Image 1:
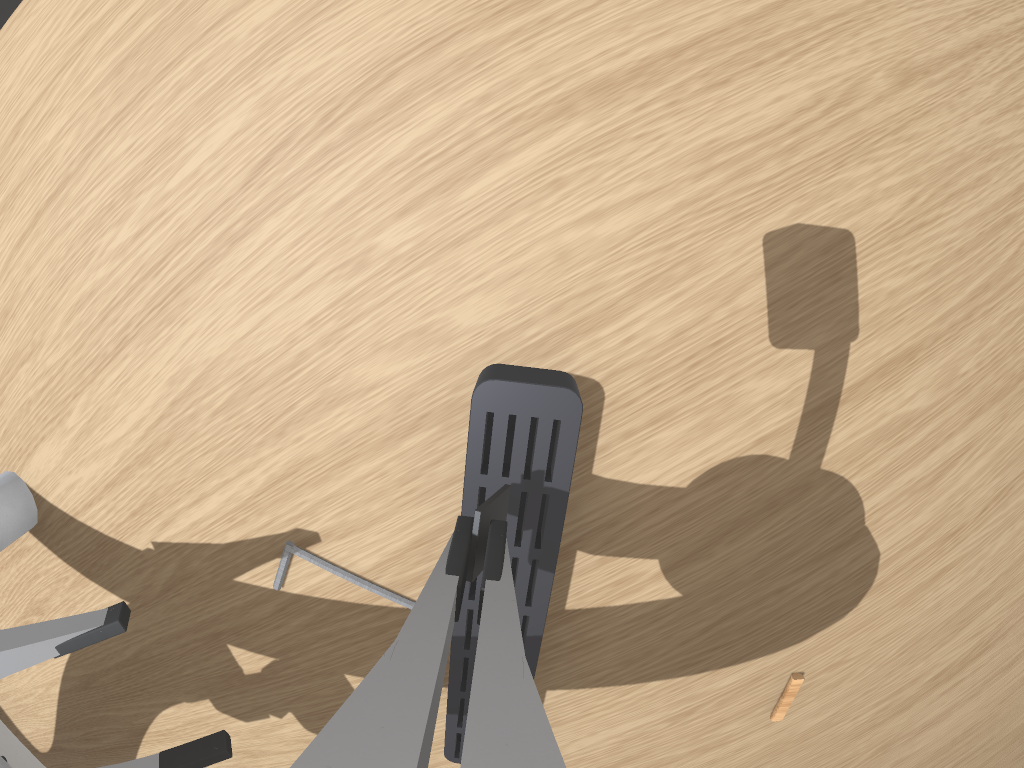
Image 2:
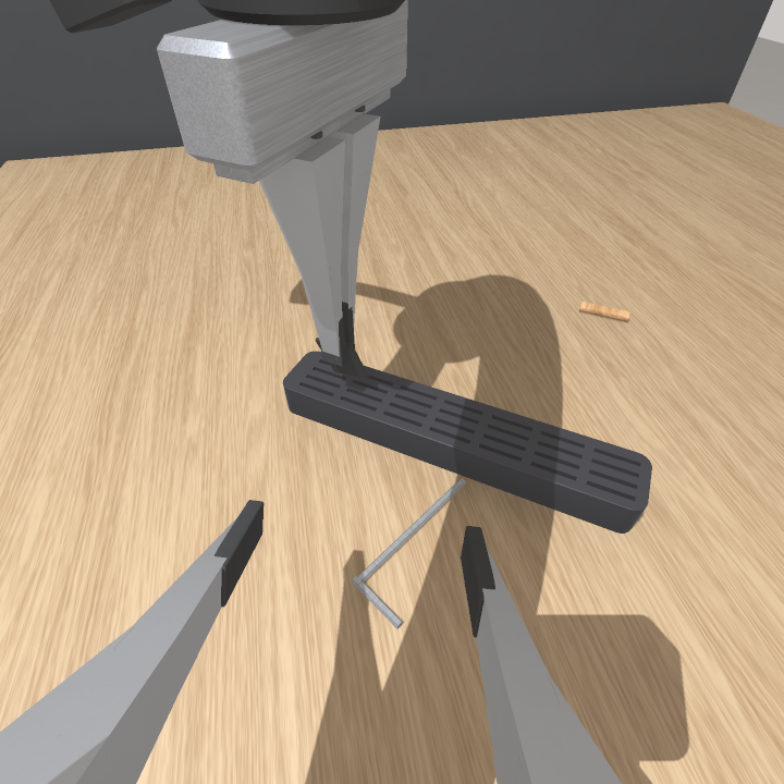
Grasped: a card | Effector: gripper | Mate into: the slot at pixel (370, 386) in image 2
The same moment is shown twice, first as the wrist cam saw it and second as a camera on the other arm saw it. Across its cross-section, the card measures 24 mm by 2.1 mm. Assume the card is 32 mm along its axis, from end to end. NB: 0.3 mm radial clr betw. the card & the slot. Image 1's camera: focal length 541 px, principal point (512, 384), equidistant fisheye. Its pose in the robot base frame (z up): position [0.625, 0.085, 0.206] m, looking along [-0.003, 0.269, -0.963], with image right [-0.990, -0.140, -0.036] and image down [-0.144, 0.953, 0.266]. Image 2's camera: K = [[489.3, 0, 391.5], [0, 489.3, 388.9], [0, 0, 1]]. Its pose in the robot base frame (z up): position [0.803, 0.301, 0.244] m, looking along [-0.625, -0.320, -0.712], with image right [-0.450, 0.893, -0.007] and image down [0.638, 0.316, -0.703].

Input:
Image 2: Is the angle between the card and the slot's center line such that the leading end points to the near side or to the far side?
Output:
far side
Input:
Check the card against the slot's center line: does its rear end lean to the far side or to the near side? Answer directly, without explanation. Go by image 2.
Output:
near side
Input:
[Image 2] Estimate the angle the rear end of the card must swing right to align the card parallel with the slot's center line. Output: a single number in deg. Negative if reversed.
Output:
16
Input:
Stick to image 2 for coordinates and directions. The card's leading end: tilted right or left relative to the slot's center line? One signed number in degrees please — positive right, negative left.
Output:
16
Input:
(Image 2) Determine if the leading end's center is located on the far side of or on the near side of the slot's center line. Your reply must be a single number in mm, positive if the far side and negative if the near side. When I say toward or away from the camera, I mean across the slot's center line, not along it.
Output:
-2
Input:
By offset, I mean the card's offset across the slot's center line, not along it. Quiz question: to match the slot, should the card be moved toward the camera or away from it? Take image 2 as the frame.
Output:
Away from it
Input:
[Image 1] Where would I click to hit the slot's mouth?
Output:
(521, 520)
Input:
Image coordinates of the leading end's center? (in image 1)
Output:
(504, 516)
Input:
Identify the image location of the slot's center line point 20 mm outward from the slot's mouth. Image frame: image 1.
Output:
(520, 548)
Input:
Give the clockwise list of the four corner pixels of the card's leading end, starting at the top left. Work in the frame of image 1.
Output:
(505, 483), (511, 485), (502, 547), (496, 545)
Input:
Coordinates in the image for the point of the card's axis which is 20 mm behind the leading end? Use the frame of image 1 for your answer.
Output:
(486, 534)
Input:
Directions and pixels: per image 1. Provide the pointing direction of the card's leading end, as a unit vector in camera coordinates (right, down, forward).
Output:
[0.28, -0.07, 0.96]
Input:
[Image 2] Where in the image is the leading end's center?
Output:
(351, 374)
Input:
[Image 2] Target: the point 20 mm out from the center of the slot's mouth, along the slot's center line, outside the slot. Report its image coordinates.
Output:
(368, 363)
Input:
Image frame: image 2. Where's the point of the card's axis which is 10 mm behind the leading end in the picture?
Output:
(346, 364)
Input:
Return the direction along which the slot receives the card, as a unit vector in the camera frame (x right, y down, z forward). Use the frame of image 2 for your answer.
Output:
[0.01, 0.70, 0.71]
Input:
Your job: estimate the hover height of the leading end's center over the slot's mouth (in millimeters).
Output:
13
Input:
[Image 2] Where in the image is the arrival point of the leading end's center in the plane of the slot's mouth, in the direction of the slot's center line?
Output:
(353, 389)
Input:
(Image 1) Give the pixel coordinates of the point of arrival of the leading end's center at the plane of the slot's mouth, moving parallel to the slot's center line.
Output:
(505, 498)
